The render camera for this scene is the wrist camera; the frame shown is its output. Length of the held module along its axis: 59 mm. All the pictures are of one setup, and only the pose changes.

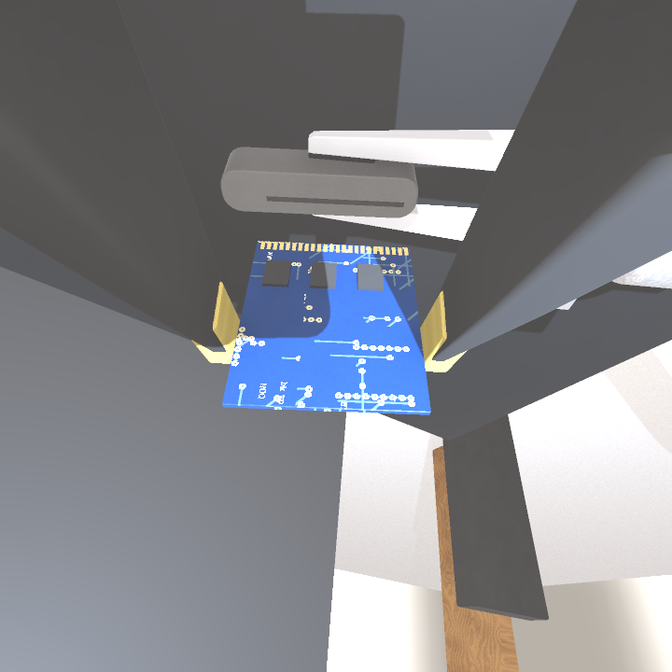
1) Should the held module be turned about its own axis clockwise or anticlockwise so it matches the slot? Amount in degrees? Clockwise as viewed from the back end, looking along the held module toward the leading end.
0 deg
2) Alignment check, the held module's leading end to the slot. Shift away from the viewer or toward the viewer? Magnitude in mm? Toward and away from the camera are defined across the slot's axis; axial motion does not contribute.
0.0 mm
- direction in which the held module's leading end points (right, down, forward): [0.02, -0.79, 0.61]
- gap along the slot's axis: 24.3 mm

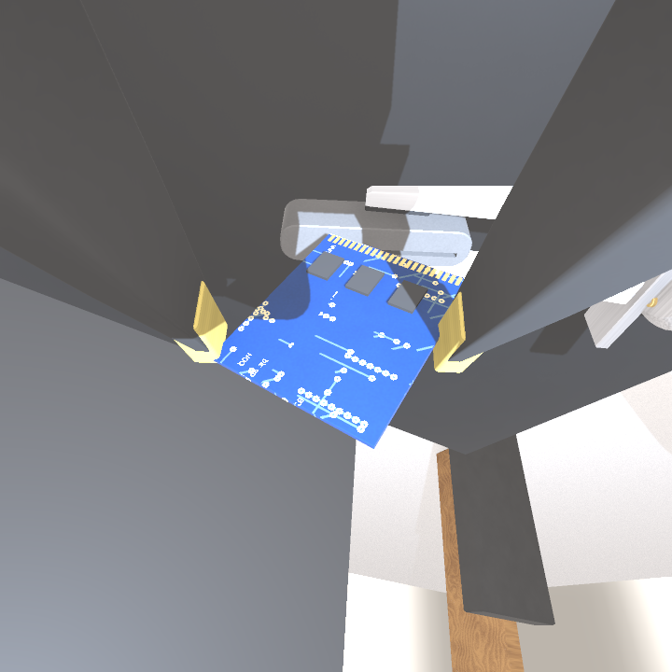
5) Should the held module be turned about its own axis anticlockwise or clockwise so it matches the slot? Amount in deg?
6 deg clockwise
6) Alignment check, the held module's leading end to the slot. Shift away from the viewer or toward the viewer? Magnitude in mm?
14.6 mm away
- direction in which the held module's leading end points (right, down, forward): [0.53, -0.68, 0.50]
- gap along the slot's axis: 19.0 mm
